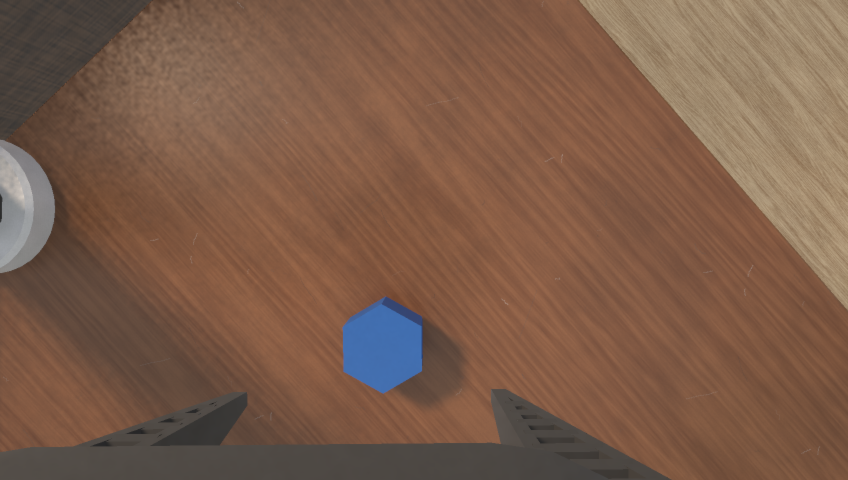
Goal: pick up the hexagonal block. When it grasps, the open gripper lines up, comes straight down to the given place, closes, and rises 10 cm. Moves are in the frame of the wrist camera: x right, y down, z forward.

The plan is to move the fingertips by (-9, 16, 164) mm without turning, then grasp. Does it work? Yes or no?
Yes

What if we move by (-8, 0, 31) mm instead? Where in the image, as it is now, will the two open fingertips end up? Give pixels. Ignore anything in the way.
(258, 370) and (457, 367)

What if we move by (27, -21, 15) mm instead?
(346, 320) and (567, 317)

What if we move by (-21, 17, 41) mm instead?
(232, 407) and (421, 405)

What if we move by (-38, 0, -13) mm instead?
(87, 414) and (354, 411)
